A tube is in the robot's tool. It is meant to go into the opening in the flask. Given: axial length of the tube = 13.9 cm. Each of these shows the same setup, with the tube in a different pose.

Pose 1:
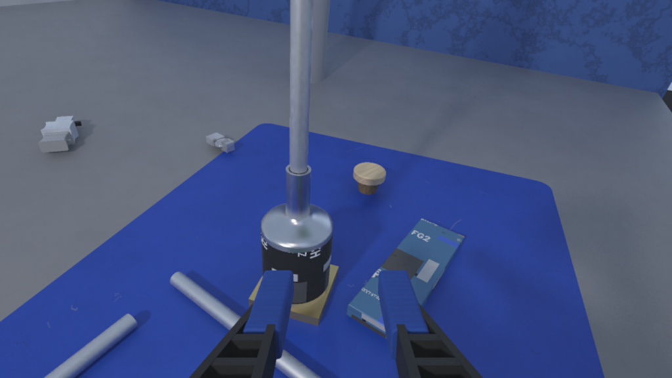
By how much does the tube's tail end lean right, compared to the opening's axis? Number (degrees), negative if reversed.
0
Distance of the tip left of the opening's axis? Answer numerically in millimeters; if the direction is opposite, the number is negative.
0.0
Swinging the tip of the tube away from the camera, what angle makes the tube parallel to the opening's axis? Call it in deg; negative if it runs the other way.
0
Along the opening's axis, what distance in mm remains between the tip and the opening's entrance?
0.2 mm

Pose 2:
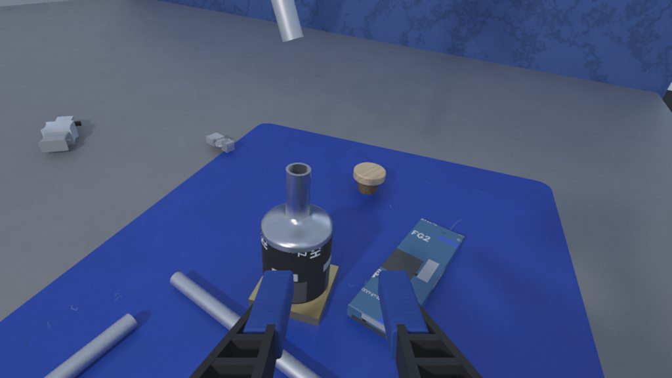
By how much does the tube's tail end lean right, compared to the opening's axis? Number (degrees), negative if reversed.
-17
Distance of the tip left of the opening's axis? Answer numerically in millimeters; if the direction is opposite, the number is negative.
3.7
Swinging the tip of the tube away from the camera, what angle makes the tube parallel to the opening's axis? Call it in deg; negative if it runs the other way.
14
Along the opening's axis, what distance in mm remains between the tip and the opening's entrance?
68.9 mm

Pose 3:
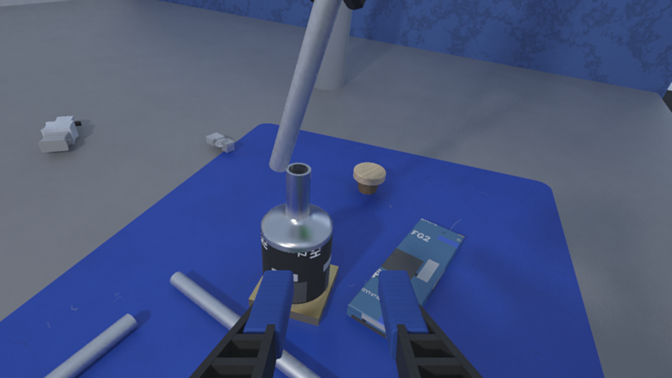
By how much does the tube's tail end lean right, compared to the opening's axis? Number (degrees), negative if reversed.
13
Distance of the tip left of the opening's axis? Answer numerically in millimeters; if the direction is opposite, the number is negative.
11.1
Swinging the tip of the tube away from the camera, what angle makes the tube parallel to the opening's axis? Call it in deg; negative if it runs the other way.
-13
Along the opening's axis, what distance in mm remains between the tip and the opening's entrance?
5.7 mm

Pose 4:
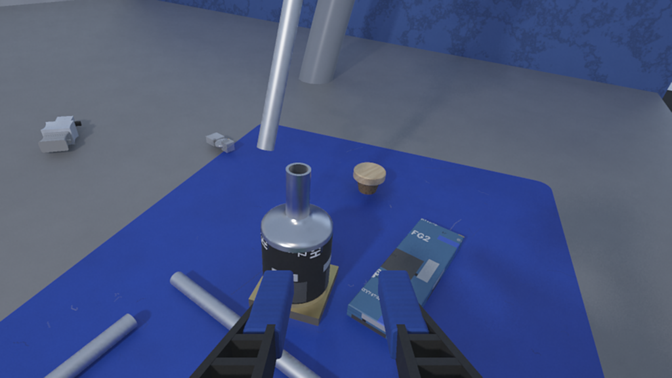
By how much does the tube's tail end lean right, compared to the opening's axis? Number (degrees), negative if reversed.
11
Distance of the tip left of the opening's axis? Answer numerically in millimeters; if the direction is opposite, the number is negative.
18.8
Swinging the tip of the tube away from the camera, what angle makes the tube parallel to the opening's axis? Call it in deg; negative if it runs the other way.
17
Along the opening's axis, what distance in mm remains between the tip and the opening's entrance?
4.7 mm

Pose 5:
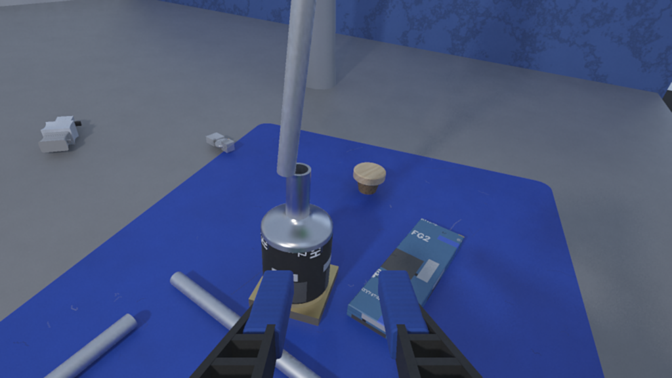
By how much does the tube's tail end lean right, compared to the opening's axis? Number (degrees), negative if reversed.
5
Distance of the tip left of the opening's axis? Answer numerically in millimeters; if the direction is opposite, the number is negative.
6.8
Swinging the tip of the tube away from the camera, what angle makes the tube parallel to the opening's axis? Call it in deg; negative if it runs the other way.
-4
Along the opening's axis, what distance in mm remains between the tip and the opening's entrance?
3.2 mm

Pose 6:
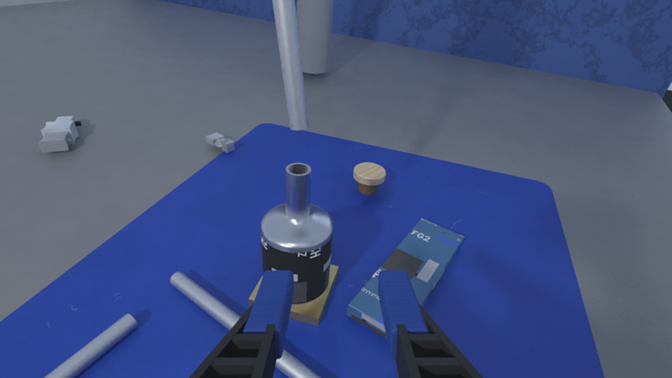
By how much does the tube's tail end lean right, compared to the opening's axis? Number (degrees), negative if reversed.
-8
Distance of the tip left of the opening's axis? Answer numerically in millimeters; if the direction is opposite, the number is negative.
0.0
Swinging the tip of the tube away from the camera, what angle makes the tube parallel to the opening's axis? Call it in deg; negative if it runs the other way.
6
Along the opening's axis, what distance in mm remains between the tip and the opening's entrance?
25.7 mm

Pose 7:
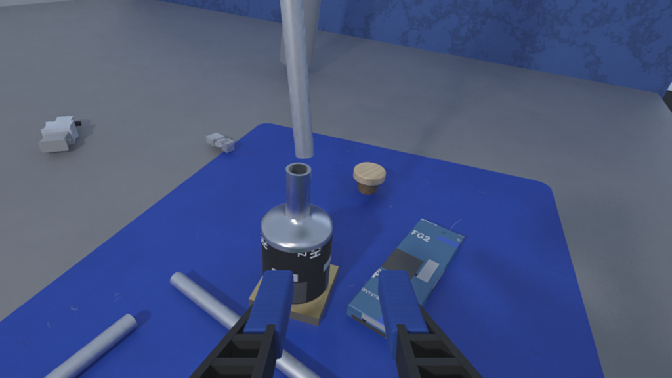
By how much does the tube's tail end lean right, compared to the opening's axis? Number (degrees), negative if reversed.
-6
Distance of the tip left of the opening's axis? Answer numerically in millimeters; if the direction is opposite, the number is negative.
-3.3
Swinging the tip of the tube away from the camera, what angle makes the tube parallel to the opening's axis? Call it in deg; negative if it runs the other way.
4
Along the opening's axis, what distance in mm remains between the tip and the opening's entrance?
10.7 mm

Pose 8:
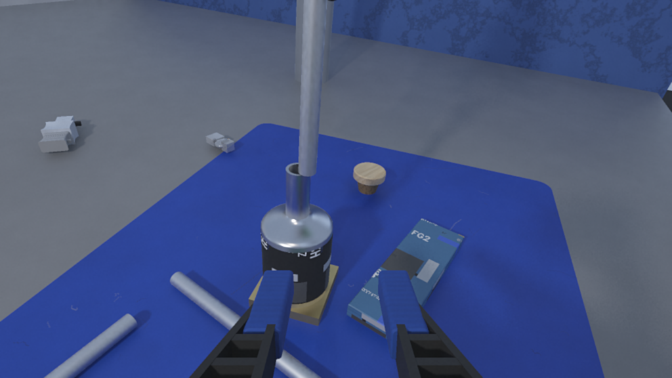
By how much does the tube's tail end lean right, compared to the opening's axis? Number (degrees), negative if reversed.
1
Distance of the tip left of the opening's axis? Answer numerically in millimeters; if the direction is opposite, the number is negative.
-4.9
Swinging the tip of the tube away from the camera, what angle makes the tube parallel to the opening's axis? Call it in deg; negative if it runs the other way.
-1
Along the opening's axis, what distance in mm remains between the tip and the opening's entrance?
0.6 mm
